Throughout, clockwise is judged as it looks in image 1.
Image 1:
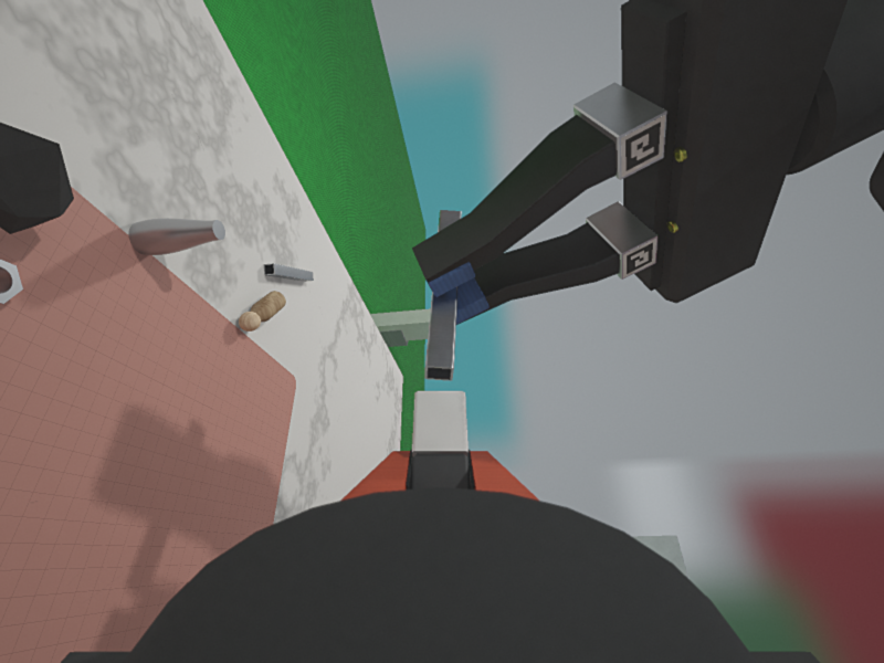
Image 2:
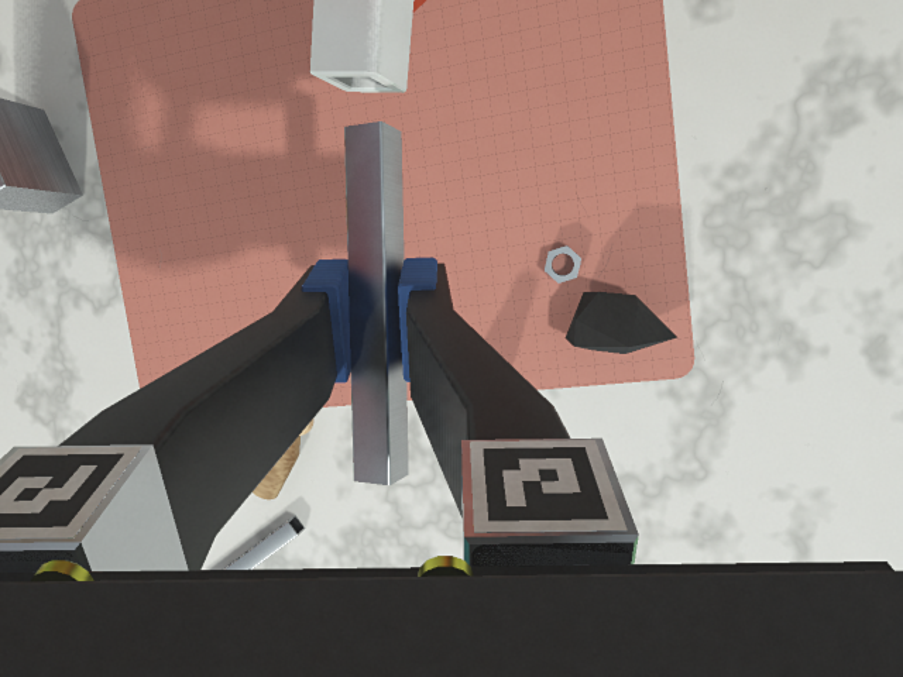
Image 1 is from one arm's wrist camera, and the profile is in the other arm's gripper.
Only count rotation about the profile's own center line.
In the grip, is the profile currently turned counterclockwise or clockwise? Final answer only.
Clockwise
